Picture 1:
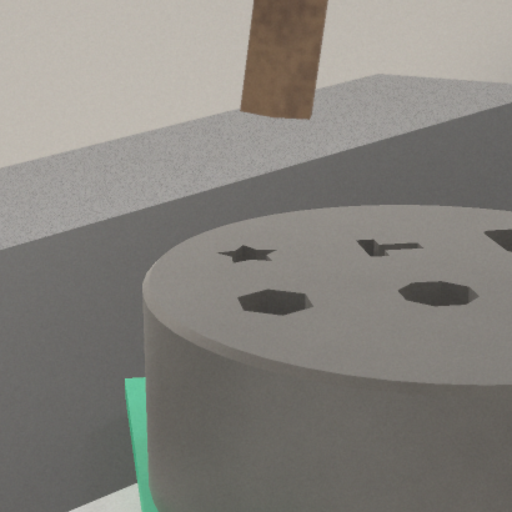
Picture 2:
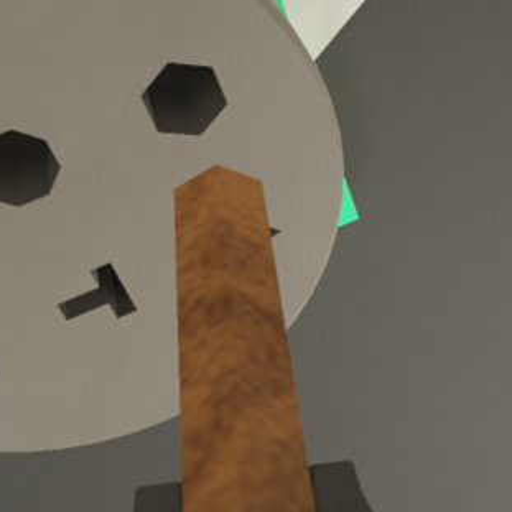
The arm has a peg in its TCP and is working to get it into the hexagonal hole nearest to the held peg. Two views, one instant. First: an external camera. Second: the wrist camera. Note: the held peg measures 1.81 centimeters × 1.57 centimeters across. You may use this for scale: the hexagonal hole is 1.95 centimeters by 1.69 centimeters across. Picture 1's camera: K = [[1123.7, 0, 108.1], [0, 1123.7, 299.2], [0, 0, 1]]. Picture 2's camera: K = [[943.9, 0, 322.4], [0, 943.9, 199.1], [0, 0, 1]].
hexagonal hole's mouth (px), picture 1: (274, 301)
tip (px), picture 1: (276, 113)
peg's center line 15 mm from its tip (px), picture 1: (285, 46)
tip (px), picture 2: (220, 205)
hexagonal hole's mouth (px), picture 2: (184, 99)
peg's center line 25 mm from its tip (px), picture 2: (228, 296)
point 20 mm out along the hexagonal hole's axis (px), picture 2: (198, 140)
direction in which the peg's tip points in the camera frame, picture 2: [-0.14, -0.58, 0.80]
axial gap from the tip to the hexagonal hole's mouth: 45.8 mm
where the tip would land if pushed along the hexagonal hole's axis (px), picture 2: (185, 100)
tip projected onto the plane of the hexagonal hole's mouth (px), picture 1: (274, 301)

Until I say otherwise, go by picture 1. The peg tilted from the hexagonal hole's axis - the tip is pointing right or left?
left

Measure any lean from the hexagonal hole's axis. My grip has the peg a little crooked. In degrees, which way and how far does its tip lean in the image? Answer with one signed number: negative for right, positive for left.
7°

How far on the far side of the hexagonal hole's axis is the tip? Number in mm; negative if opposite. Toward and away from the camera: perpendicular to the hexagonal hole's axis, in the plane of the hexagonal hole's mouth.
0.2

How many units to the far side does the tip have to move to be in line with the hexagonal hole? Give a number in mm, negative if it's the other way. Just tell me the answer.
-0.2

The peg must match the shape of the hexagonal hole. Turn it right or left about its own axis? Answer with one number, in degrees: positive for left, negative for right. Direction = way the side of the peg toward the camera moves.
-16

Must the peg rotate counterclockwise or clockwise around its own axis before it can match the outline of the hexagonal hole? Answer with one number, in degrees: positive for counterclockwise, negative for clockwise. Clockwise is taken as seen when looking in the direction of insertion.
16

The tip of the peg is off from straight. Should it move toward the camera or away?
away

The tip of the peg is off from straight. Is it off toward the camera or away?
toward

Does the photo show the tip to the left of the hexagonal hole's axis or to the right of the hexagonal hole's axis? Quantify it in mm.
left, 0.1 mm
